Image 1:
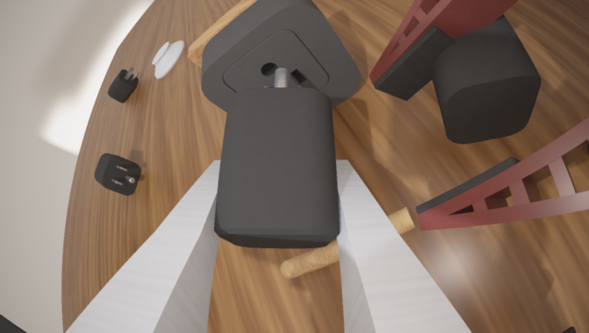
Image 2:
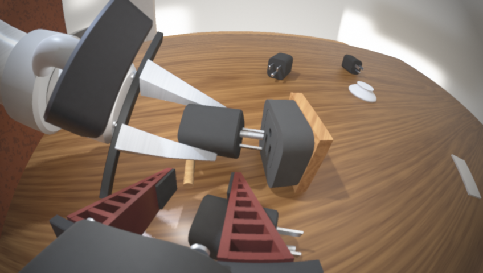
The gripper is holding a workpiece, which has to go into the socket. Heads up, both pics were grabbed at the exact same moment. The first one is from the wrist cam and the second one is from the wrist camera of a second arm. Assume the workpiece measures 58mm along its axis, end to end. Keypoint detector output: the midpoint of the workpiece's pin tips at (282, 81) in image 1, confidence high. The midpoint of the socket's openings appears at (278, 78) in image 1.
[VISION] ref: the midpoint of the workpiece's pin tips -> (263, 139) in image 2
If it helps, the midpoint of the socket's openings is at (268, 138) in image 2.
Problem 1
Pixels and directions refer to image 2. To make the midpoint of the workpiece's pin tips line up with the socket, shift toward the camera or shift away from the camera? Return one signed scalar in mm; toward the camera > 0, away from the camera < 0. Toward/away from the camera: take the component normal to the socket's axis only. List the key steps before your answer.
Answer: Image 2: tip at (263, 139), socket at (268, 138)
Image 1: tip at (282, 81), socket at (278, 78)
Let g be the gap along the axis, d the offset away from image 2's camera, and s the offset downward in image 2
s ≈ 0.3 mm
In image 2 it looks 3.9 mm out along the axis: 0.97 g + 0.26 d = 3.9
In image 1 it looks 1.7 mm out along the axis: 0.62 g + 0.71 d + 0.33 s = 1.7
Solving: g = 4.5 mm, d = -1.6 mm
So: -1.6

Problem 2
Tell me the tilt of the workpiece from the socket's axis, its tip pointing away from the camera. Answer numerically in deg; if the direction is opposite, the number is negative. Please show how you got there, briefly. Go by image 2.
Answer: If it were straight, the workpiece would be seen about 77° from end-on
It's seen about 90° from end-on
Its tail end leans 90 - 77 = 13° away from the camera, so its tip points toward the camera
So: -13

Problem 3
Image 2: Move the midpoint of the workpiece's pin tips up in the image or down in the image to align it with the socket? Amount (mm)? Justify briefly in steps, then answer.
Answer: Tip at (263, 139), socket at (268, 138)
Gap along the axis ≈ 4.4 mm
Pushed straight in, it lands at (269, 139)
Its miss has a component of 0.4 px down in the image
Scale that way ≈ 1.37 px/mm
Offset = 0.4 / 1.37 = 0.3 mm
So: Up, 0.3 mm

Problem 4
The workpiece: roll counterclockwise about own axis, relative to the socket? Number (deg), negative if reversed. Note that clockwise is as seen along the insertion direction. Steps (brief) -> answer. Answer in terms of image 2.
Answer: Across its tip, its midline runs from (262, 148) to (264, 130)
Matched to the socket, that would run from (262, 146) to (264, 133)
So it's rolled about 33° clockwise
So: -33

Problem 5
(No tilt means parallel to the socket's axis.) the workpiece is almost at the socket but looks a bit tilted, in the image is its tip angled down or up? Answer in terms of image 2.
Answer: its tip is angled down.

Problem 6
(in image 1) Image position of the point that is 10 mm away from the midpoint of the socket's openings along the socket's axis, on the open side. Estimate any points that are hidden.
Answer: (283, 94)

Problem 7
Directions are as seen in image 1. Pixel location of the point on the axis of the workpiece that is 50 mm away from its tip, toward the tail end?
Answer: (279, 216)

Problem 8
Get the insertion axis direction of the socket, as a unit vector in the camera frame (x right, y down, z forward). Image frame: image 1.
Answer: [-0.23, -0.81, 0.53]

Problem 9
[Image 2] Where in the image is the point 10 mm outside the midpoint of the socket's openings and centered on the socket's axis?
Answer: (255, 139)

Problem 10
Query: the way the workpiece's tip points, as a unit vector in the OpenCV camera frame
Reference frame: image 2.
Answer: [0.98, 0.15, -0.12]

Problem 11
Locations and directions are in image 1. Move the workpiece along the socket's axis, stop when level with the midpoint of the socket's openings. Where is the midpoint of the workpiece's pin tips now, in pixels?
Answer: (280, 75)

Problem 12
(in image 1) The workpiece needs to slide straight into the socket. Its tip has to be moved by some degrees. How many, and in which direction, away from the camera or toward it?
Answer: 8 degrees, away from the camera.

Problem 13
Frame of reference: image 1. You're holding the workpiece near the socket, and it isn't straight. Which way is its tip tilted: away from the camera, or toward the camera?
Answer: toward
